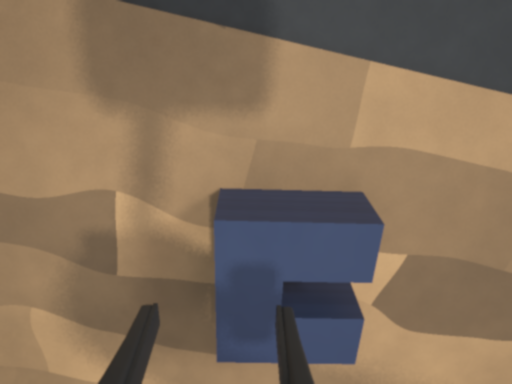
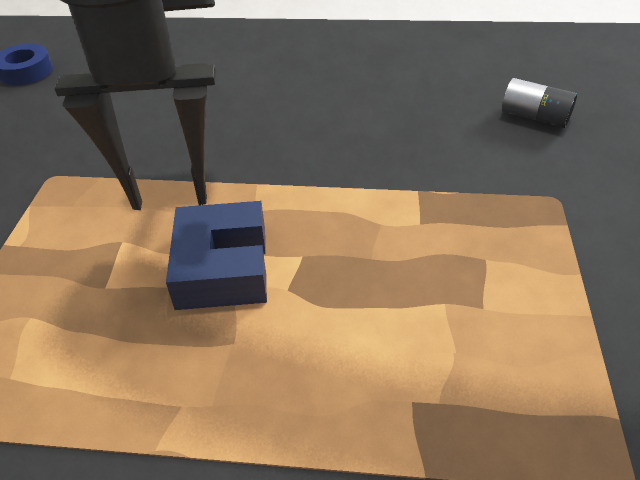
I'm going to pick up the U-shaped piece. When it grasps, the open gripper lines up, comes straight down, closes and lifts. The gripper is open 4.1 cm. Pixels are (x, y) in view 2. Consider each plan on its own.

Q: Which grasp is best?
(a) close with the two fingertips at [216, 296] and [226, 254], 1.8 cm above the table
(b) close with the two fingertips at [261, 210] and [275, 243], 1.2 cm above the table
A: (a)

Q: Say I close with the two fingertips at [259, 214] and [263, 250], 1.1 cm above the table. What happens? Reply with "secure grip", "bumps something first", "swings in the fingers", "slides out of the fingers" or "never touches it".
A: secure grip

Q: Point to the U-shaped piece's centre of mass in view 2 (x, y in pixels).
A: [216, 253]

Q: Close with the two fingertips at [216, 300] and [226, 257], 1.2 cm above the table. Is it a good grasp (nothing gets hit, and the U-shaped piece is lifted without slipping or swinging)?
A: Yes.

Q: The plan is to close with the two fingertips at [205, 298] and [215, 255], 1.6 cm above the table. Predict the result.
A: A finger hits the U-shaped piece on the way in.

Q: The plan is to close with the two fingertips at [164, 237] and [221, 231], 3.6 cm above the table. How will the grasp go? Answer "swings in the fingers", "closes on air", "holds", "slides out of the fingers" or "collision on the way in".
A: closes on air

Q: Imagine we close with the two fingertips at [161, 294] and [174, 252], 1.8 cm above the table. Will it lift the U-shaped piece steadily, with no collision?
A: No.

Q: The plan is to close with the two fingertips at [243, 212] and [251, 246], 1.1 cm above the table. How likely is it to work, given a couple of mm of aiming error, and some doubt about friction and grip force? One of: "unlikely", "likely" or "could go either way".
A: could go either way

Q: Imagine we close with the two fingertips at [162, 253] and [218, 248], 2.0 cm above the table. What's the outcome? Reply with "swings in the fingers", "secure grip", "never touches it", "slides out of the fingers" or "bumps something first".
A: secure grip

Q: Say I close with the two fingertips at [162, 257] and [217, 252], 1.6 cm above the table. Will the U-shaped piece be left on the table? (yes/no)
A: no
